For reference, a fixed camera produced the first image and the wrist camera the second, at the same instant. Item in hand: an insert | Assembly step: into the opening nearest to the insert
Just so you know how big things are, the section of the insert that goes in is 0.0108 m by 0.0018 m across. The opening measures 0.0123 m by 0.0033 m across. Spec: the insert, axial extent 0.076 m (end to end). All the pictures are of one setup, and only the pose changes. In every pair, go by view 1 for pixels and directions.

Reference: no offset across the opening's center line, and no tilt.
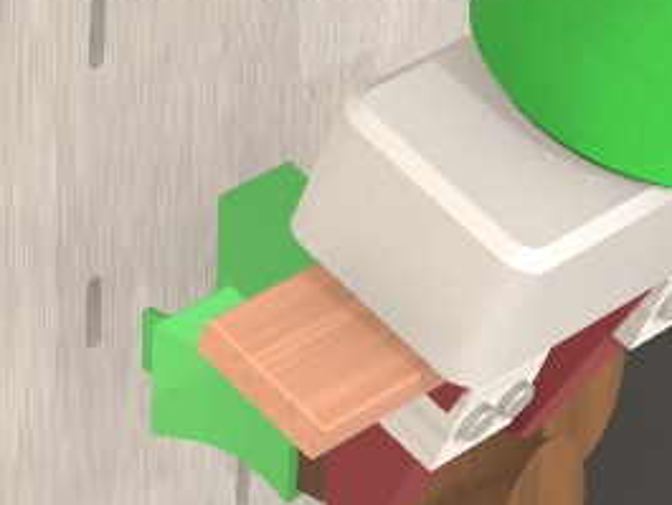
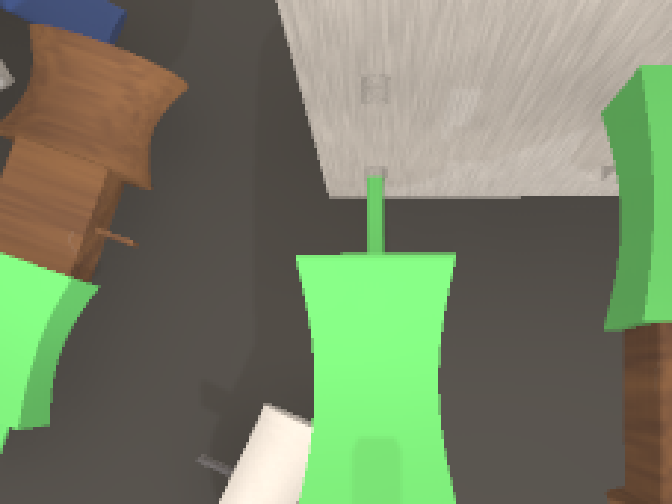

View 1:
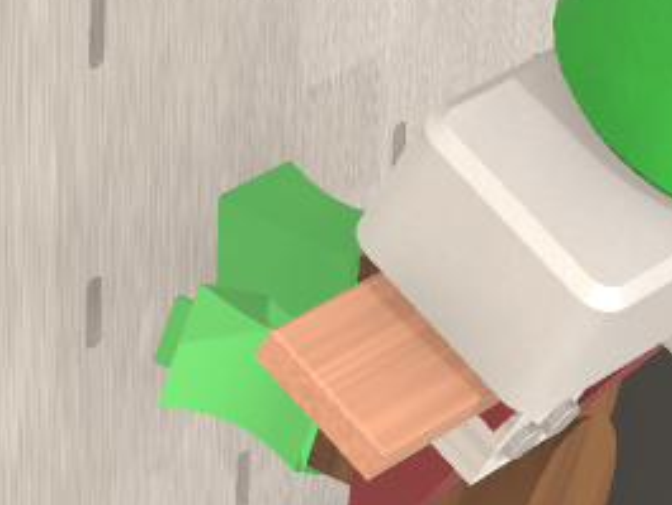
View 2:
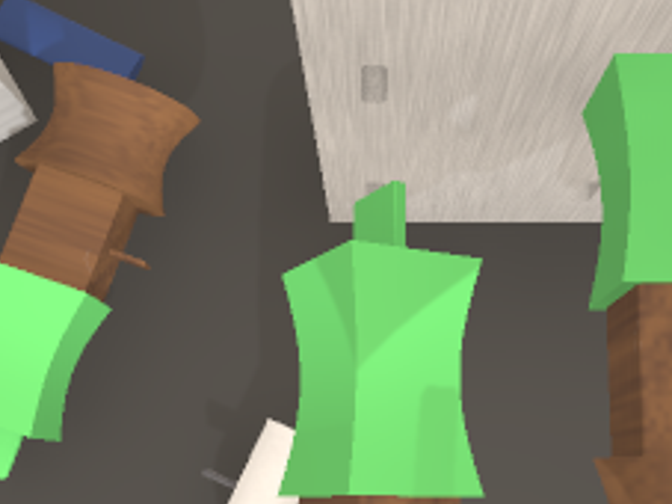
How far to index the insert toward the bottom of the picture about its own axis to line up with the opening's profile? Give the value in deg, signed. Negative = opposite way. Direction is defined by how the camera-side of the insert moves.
+28
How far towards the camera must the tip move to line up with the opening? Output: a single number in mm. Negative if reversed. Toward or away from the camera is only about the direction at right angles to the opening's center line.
-1.5
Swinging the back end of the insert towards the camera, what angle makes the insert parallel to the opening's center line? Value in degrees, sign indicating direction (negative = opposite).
-1
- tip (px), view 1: (168, 328)
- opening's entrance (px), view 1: (93, 312)
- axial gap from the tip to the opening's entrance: 14.9 mm

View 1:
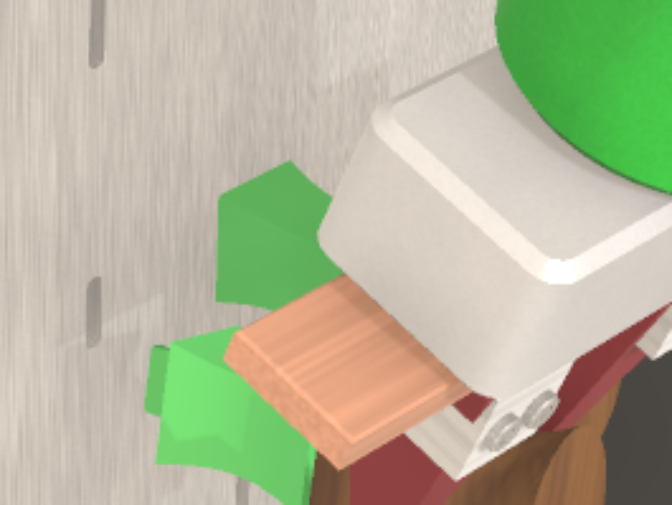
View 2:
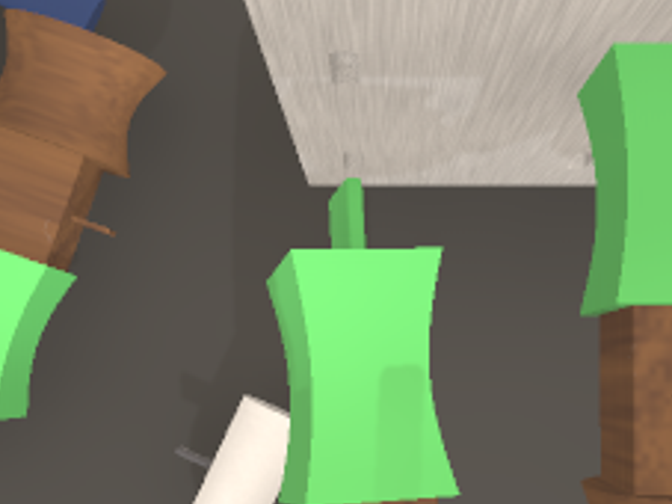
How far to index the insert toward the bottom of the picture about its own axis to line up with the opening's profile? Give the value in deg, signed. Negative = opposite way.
+14
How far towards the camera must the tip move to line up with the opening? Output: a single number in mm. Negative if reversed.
+3.7
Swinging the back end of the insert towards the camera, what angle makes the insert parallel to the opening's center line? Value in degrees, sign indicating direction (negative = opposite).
0
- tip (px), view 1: (151, 377)
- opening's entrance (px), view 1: (93, 312)
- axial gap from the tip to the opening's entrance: 12.4 mm

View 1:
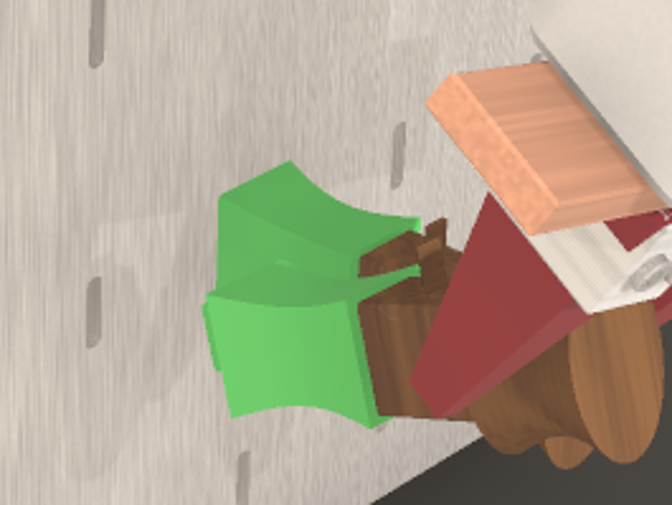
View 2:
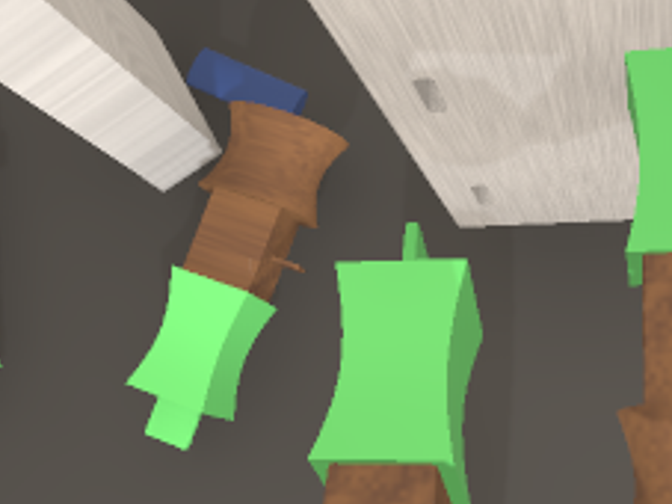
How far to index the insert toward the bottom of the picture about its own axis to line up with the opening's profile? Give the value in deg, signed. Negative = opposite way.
+3
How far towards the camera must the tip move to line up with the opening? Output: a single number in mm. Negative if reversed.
-3.5
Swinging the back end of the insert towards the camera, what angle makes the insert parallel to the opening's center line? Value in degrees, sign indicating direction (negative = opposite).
-12
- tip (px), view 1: (211, 336)
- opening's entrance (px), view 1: (93, 312)
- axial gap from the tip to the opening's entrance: 24.1 mm

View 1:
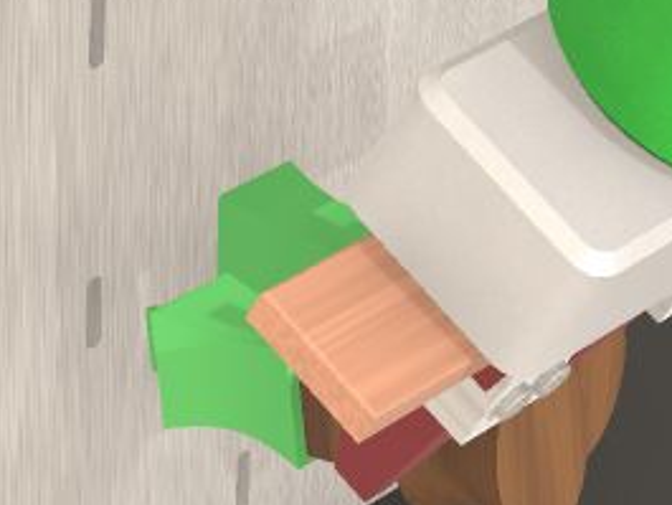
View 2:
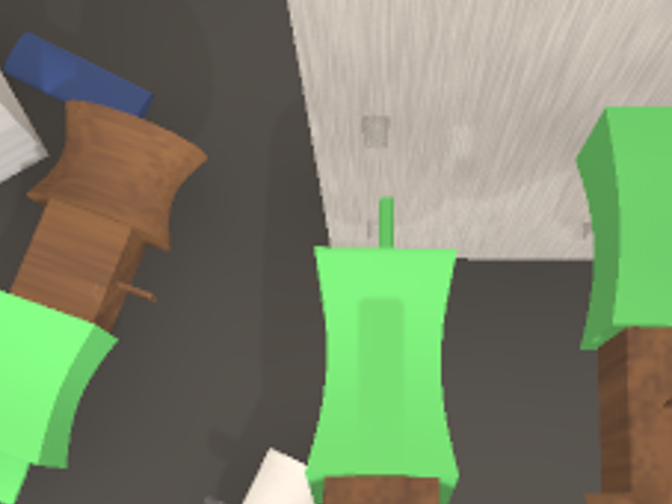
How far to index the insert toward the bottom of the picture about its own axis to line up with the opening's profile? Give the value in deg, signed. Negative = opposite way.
0
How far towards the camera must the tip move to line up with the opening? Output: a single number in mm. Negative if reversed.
+1.5
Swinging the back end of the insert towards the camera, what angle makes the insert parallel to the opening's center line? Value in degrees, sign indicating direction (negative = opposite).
-7
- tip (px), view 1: (152, 338)
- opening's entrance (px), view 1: (93, 312)
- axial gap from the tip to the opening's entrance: 11.0 mm

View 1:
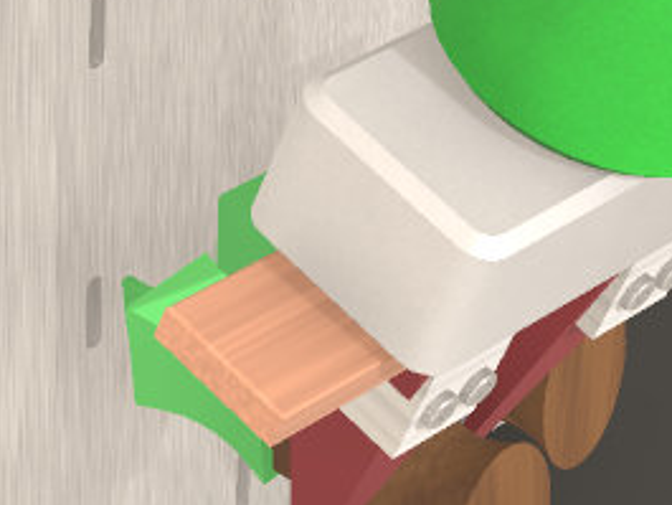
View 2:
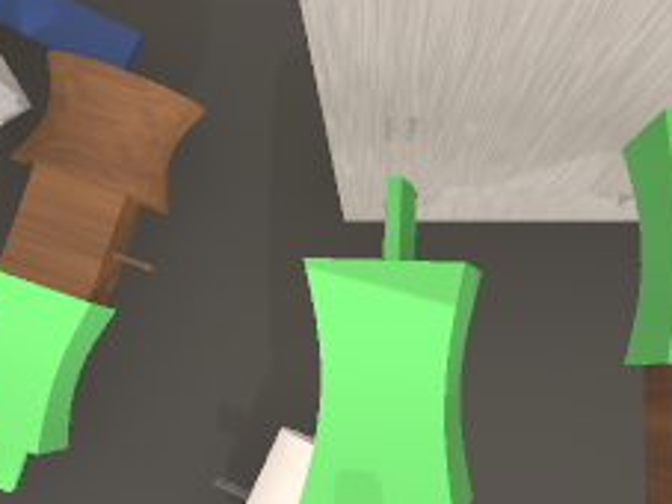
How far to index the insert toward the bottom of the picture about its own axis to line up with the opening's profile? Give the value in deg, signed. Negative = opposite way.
-11
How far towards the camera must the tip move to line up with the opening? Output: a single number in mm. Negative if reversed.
-2.6
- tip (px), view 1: (128, 303)
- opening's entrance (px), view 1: (93, 312)
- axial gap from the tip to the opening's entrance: 7.0 mm
